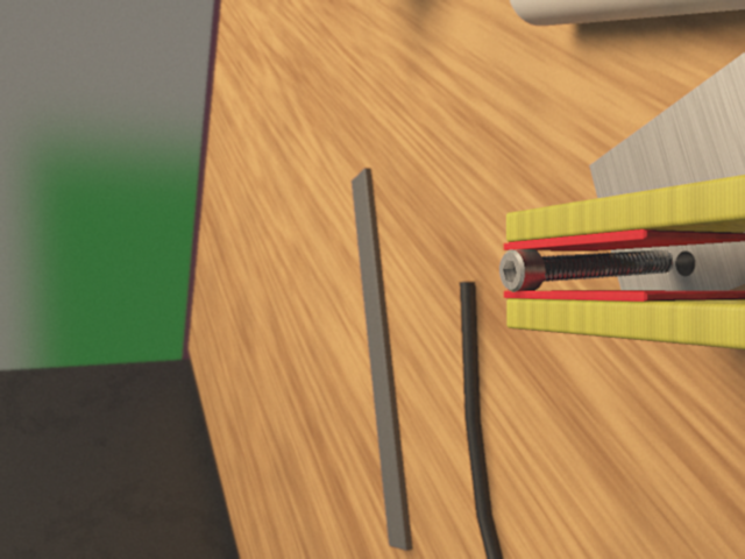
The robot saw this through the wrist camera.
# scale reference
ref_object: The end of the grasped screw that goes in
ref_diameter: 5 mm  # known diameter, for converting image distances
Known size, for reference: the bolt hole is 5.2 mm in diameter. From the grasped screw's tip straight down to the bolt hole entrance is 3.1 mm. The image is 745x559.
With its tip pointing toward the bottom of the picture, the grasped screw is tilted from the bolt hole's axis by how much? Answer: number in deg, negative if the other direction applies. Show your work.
Tip at (665, 261)
30 mm back along its center line: (542, 269)
If it were straight, that would be at (542, 262)
The difference has a component of 6.3 px toward the bottom of the picture
At about 5.38 px/mm, that's 6.3 / 5.38 = 1.2 mm
Its back end leans asin(1.2 / 30) = 2° that way, so its tip points toward the top of the picture
Answer: -2

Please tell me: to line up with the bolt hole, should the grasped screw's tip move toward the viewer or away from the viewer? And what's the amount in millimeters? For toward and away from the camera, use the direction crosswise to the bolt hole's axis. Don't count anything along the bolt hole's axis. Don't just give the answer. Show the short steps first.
Tip at (665, 261), bolt hole at (685, 263)
Gap along the axis ≈ 3.1 mm
Pushed straight in, it lands at (676, 261)
Its miss has a component of 8.3 px away from the viewer
Scale that way ≈ 3.89 px/mm
Offset = 8.3 / 3.89 = 2.1 mm
Answer: 2.1 mm toward

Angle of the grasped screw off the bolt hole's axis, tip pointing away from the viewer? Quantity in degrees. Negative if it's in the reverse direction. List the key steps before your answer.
If it were straight, the grasped screw would be seen about 45° from end-on
It's seen about 45° from end-on
Its back end leans 45 - 45 = 0°
Answer: 0
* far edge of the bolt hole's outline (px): (675, 263)
